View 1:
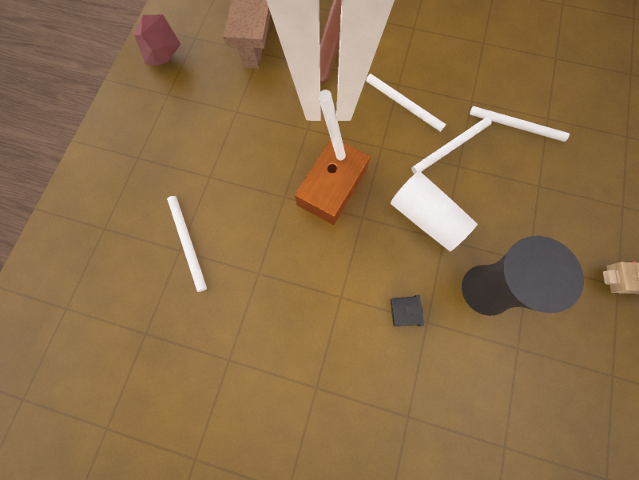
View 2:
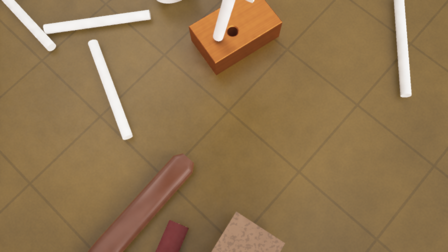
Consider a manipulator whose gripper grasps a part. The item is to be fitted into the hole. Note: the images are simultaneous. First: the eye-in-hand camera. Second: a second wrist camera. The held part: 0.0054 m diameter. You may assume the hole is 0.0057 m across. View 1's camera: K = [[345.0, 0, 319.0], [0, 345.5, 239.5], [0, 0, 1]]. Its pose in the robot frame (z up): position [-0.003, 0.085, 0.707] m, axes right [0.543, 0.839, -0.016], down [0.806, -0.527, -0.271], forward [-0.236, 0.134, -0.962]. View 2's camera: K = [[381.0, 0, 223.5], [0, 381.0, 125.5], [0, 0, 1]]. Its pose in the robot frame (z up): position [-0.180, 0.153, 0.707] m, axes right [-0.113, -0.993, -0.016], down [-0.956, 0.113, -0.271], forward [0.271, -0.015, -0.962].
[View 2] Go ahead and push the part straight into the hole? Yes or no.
No. Tilt the part's top 10 deg left, pivoting on its tip. Move the part 0.008 m right and 0.004 m to the far side. Then push it straight in.
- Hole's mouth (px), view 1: [332, 168]
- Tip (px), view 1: [340, 155]
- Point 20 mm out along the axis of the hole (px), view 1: [332, 149]
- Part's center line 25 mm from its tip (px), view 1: [335, 135]
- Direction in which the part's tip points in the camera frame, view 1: [0.17, 0.17, 0.97]
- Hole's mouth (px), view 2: [232, 31]
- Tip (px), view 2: [218, 36]
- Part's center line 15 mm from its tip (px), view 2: [222, 20]
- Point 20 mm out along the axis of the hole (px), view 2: [232, 9]
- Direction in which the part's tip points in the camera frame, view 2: [-0.17, 0.29, 0.94]
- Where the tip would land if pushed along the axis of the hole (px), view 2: [218, 37]
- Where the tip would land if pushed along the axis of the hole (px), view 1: [340, 157]
